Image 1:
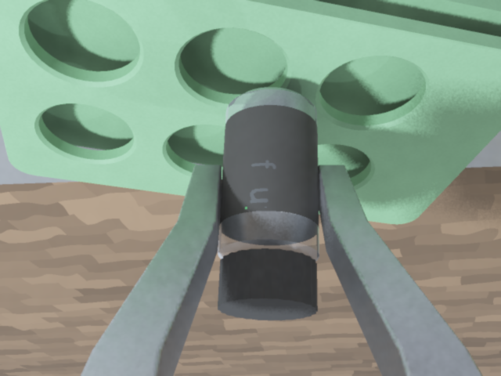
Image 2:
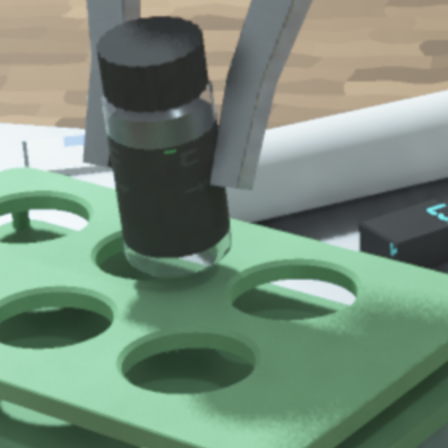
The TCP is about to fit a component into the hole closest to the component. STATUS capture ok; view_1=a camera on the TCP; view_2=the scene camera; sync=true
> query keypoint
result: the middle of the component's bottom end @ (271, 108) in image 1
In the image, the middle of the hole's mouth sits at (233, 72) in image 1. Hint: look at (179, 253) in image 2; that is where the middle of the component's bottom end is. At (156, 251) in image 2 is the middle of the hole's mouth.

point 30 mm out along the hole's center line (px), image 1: (227, 160)
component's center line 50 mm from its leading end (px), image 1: (268, 278)
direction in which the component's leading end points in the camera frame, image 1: [0.03, -0.91, 0.41]
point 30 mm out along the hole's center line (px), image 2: (148, 139)
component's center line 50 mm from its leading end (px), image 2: (154, 71)
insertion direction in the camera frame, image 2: [0.08, 0.91, 0.41]
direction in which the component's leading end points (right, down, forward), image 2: [0.14, 0.85, 0.51]
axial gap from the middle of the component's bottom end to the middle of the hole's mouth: 5.3 mm
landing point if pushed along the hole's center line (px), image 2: (181, 272)
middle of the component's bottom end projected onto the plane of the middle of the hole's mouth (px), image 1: (271, 94)
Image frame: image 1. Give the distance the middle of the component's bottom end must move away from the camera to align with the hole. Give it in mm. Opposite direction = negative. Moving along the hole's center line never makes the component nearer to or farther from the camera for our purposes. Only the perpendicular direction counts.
-8.8
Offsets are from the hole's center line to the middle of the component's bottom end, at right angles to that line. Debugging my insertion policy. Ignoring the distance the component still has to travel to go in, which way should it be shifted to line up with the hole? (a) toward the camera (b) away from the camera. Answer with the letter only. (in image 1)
a
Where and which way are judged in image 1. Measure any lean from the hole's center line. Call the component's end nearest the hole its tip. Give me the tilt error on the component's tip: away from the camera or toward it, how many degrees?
Toward the camera, 8°
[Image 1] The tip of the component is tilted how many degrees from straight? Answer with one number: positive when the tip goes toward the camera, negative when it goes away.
+8°
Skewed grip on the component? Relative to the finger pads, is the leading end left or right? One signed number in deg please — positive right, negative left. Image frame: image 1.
2
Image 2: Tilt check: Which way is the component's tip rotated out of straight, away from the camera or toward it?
The tip is rotated 7° away from the camera.
